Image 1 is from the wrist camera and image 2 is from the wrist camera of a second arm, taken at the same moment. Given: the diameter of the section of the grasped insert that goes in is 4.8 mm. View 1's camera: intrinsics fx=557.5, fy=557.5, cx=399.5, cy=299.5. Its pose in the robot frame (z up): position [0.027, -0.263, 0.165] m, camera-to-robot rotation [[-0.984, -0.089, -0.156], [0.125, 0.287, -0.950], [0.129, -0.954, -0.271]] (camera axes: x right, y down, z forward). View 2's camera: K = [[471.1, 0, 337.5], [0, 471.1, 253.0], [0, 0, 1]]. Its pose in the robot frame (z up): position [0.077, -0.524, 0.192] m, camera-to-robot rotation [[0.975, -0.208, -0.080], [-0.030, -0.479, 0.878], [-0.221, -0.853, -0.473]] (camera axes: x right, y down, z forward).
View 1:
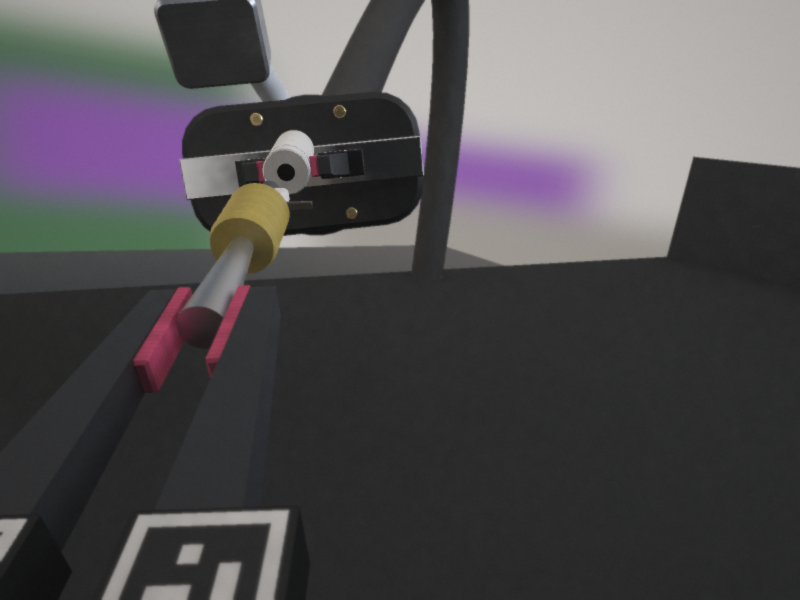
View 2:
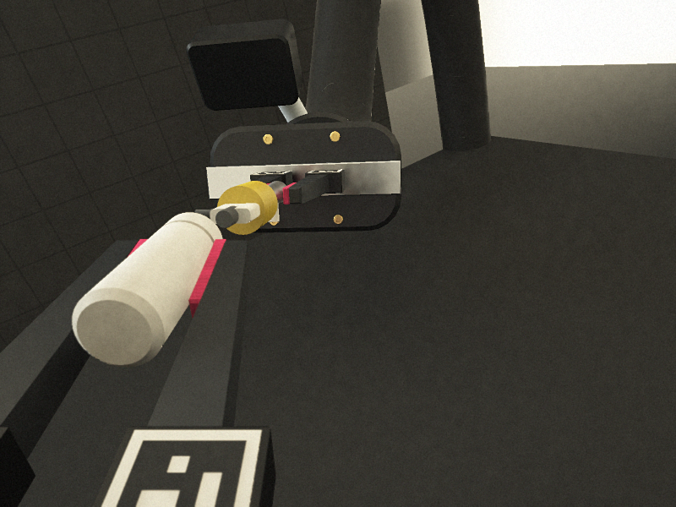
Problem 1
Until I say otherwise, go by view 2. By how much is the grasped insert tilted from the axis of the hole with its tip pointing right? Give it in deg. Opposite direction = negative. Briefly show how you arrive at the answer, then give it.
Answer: Tip at (224, 219)
50 mm back along its center line: (269, 196)
If it were straight, that would be at (255, 178)
The difference has a component of 13.4 px right
At about 2.78 px/mm, that's 13.4 / 2.78 = 4.8 mm
Its rear end leans asin(4.8 / 50) = 6° that way, so its tip points left
So: -6

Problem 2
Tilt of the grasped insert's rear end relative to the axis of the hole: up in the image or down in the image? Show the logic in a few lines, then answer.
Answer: Tip at (224, 219)
50 mm back along its center line: (269, 196)
If it were straight, that would be at (255, 178)
The difference has a component of 17.3 px down in the image
At about 2.74 px/mm, that's 17.3 / 2.74 = 6.3 mm
Its rear end leans asin(6.3 / 50) = 7° that way, so its tip points up in the image
So: Down

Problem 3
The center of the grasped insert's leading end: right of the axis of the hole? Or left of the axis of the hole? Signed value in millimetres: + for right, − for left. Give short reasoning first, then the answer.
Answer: Tip at (224, 219), hole at (193, 240)
Gap along the axis ≈ 17.7 mm
Pushed straight in, it lands at (206, 242)
Its miss has a component of 12.4 px right
Scale that way ≈ 4.48 px/mm
Offset = 12.4 / 4.48 = 2.8 mm
So: 2.8

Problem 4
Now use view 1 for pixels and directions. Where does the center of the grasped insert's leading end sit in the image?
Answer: (270, 189)

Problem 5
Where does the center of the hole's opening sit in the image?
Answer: (286, 172)

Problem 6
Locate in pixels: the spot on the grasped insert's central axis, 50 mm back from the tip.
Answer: (221, 287)

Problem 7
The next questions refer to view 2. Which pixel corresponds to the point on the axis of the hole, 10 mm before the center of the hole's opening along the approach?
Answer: (205, 226)

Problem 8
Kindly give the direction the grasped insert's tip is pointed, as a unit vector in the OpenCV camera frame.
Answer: [-0.10, 0.24, -0.97]

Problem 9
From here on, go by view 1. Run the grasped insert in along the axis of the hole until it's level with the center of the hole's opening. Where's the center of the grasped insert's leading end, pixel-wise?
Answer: (276, 174)
